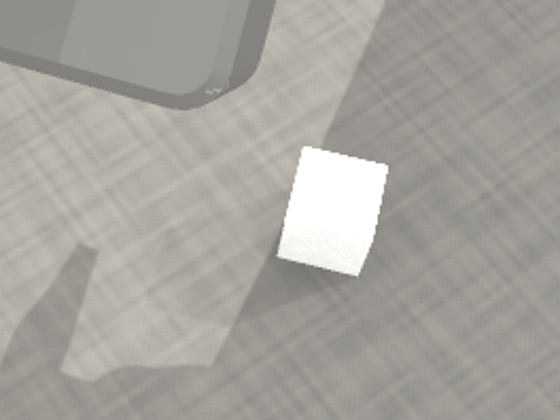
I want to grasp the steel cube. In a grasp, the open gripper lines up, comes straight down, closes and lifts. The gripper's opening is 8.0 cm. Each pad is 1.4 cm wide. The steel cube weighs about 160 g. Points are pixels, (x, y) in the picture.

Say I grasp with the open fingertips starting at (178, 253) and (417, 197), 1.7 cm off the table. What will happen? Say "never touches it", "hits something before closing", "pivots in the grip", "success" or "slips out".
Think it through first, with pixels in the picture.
Way in: clear.
The fingers overlap it by 1.0 cm from their tips.
Width at the pads: 3.2 cm
Once gripped, the pads press on it about 10° from head-on.
Weight: about 160 g
Center of mass: (331, 212), 0.4 cm horizontally from the middle of where it's gripped
The pads can hold that.
Answer: success
